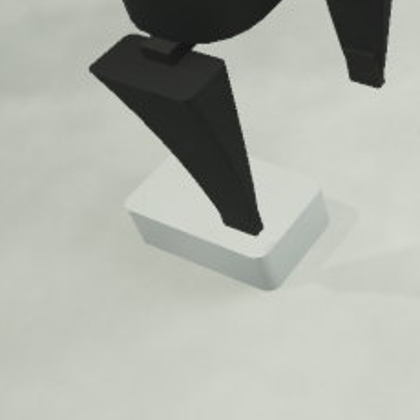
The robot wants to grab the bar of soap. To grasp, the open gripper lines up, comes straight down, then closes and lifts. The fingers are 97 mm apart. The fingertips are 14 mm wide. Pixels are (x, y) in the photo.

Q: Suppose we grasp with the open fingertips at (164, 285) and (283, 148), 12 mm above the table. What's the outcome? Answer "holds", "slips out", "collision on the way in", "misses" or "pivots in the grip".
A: holds
